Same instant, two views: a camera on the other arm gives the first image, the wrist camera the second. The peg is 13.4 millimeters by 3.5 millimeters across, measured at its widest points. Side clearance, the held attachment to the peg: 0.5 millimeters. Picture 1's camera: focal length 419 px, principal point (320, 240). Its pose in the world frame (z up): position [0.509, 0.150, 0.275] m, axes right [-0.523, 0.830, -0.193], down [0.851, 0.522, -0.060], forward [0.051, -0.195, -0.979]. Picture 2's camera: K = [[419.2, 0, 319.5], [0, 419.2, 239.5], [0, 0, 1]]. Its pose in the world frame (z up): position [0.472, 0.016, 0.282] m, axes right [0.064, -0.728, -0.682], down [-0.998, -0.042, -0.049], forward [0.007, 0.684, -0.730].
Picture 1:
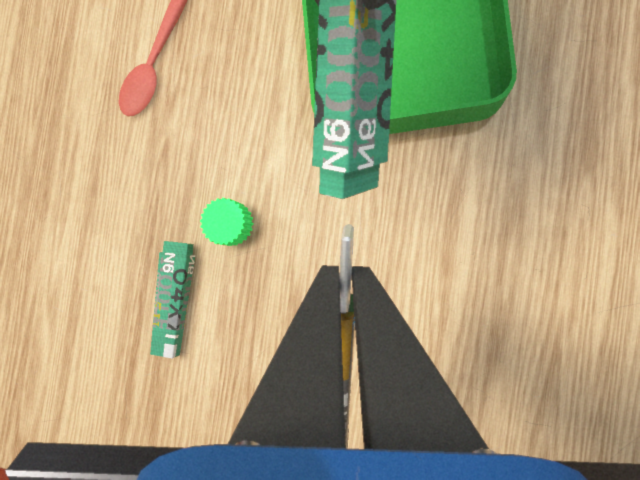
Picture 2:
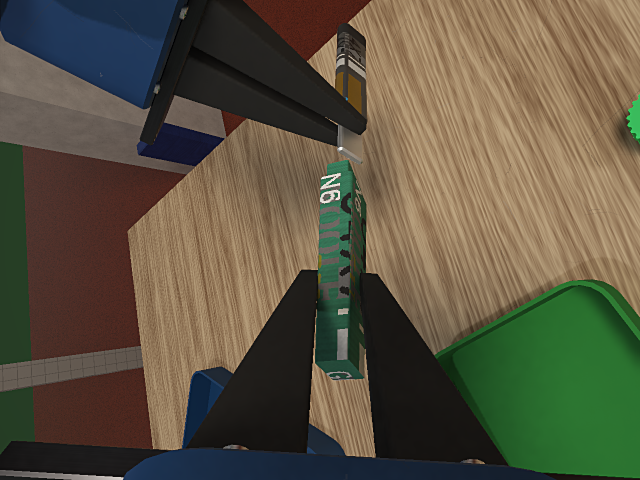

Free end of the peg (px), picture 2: (350, 157)
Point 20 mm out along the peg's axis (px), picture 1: (351, 167)
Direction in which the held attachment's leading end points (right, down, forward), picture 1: [-0.02, 0.93, 0.37]
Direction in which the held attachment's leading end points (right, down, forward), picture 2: [0.05, -0.81, 0.58]
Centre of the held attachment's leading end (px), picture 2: (344, 177)
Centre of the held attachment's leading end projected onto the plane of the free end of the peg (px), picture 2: (345, 154)
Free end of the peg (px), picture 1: (348, 230)
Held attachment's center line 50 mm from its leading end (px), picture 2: (342, 286)

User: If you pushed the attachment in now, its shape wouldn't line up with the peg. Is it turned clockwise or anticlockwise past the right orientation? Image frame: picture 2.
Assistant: It's turned clockwise past it.

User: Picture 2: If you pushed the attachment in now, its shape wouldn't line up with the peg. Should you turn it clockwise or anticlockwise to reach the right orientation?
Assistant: Turn it anticlockwise.

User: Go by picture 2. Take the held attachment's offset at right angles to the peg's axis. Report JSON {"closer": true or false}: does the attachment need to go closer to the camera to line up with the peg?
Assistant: {"closer": false}

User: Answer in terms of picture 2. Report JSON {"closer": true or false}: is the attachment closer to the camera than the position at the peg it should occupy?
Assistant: {"closer": true}

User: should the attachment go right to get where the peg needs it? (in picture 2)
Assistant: yes

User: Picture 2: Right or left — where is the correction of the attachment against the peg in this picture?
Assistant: Right

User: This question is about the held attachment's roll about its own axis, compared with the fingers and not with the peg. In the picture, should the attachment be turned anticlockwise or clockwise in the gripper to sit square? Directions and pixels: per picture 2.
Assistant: clockwise

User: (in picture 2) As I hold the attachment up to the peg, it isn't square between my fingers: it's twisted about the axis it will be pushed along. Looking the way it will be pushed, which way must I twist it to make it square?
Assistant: Clockwise
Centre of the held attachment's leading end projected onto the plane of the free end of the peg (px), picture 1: (347, 233)
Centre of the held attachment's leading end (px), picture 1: (349, 190)
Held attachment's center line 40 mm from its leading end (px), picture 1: (357, 41)
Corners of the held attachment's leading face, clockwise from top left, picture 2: (326, 163), (348, 158), (361, 190), (341, 194)
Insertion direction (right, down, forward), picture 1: [-0.02, 0.93, 0.37]

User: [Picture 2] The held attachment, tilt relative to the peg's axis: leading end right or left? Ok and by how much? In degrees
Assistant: 0 degrees

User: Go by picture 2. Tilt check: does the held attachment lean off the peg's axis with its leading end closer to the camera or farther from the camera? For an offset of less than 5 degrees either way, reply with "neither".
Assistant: neither

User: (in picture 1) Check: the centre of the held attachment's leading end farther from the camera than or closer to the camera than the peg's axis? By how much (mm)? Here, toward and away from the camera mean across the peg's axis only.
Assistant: Closer, 3 mm

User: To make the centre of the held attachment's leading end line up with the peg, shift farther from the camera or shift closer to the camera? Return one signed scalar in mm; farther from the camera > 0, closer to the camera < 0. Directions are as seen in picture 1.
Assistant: 3
